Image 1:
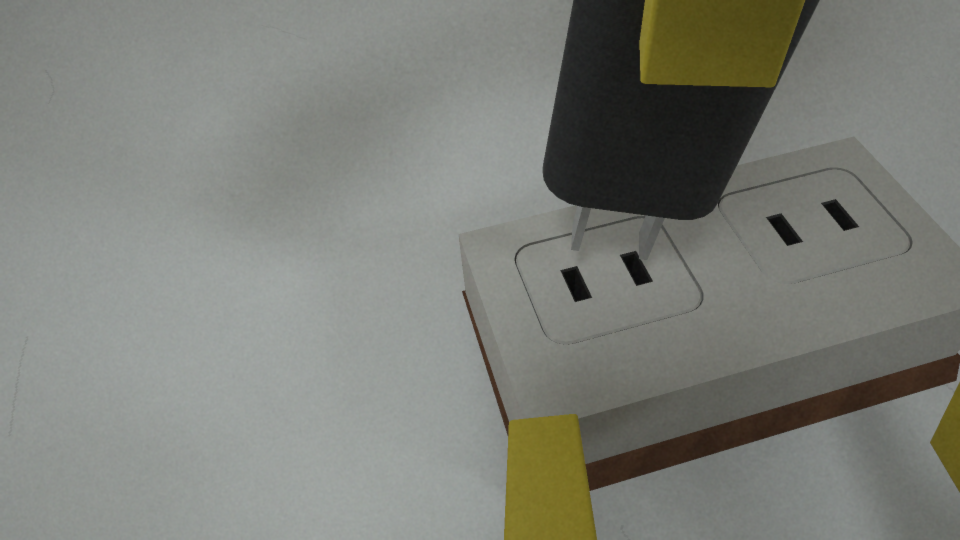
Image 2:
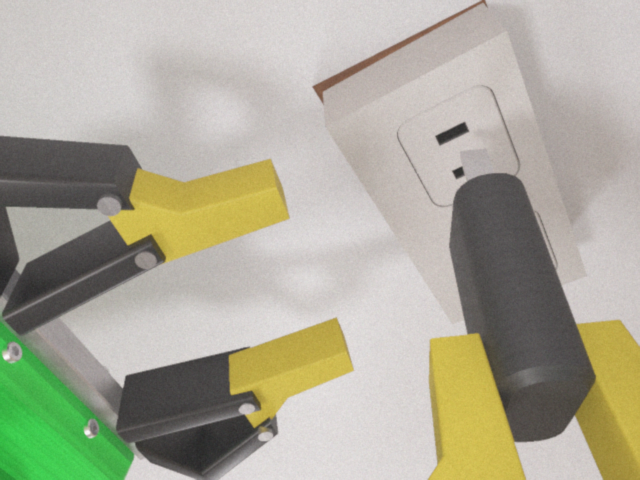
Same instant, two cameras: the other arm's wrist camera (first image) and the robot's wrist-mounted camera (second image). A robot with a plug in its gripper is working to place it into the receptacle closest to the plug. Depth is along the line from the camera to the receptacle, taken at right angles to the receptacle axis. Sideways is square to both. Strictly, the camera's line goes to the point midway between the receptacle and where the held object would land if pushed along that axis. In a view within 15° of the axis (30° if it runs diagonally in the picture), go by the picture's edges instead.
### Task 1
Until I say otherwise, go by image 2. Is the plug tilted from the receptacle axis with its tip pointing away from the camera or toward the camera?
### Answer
Toward
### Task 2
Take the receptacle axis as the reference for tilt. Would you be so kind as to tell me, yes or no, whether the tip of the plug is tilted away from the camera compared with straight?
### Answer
No
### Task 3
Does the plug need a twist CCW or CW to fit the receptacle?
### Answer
It needs a 22.7° twist CCW.
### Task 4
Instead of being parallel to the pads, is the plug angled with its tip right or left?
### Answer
Right
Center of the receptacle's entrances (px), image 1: [606, 275]
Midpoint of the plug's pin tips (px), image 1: [608, 243]
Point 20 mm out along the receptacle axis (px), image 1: [615, 205]
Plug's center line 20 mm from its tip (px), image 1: [633, 169]
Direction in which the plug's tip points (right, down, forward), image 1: [-0.06, 0.58, 0.81]
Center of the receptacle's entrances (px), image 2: [460, 151]
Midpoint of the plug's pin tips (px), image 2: [470, 170]
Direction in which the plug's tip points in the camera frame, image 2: [0.01, -0.75, 0.66]
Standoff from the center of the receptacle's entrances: 9.5 mm
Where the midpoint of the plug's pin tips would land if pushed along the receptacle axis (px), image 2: [461, 150]
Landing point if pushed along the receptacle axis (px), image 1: [605, 274]
